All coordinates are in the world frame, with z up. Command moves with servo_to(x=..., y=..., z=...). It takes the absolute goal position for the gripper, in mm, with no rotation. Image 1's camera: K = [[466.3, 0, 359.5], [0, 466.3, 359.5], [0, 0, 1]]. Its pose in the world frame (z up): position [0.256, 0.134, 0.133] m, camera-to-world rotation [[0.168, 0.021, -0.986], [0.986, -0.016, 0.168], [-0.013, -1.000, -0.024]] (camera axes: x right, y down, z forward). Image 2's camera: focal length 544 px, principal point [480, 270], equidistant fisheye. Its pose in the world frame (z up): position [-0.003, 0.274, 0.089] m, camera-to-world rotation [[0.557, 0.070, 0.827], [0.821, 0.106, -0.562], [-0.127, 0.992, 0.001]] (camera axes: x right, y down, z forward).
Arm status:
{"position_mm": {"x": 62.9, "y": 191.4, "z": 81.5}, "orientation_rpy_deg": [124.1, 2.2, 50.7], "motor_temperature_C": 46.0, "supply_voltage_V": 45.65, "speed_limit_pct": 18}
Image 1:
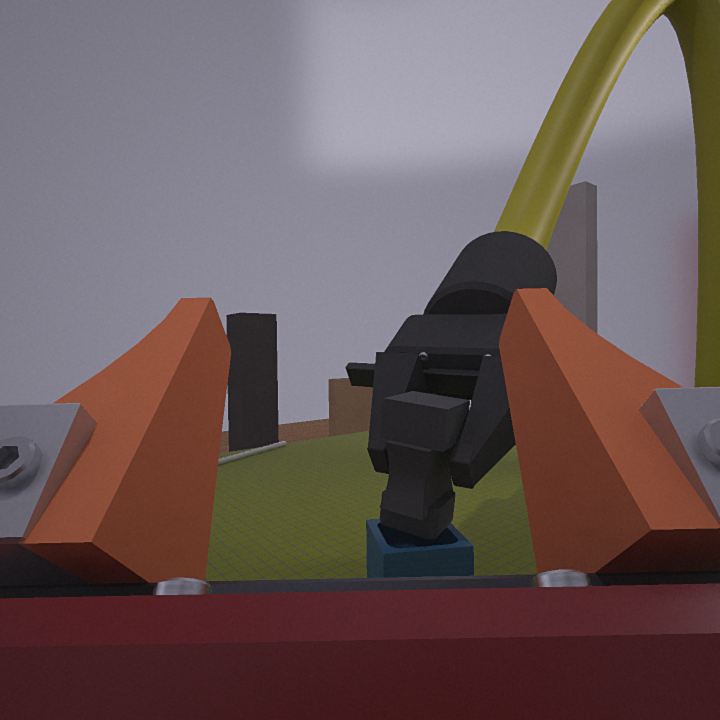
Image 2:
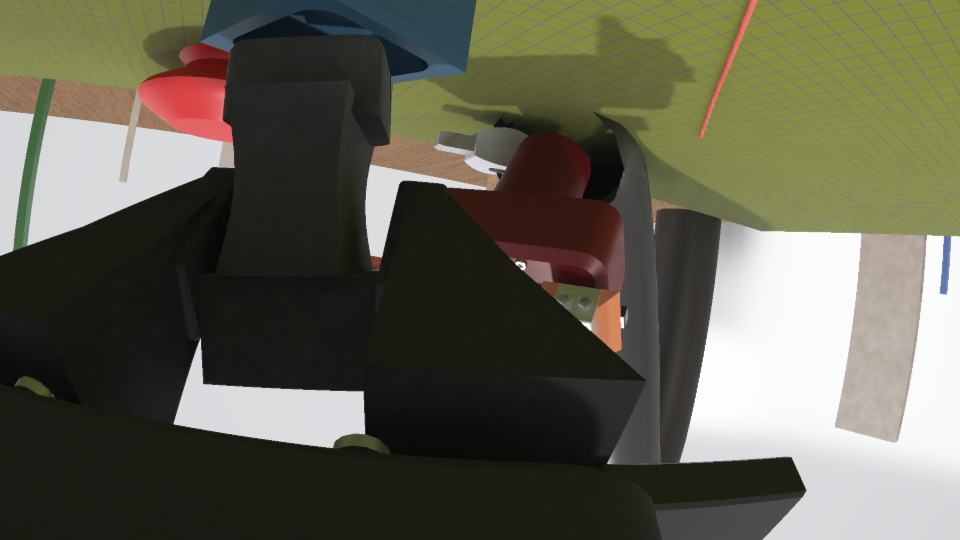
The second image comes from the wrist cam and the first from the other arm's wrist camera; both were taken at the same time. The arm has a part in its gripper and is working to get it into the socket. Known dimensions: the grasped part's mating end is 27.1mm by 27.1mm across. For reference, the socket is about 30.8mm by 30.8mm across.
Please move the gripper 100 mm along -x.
servo_to(x=-37.1, y=191.4, z=81.5)
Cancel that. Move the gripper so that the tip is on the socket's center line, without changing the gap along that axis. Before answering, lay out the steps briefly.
Now at {"x": 62.9, "y": 191.4, "z": 81.5}
Move by {"x": 3.1, "y": -1.3, "z": 0.0}
x: 62.9 + 3.1 = 66.0
y: 191.4 - 1.3 = 190.1
z: 81.5 + 0.0 = 81.5
Answer: servo_to(x=66.0, y=190.1, z=81.5)
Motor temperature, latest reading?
46.0 C
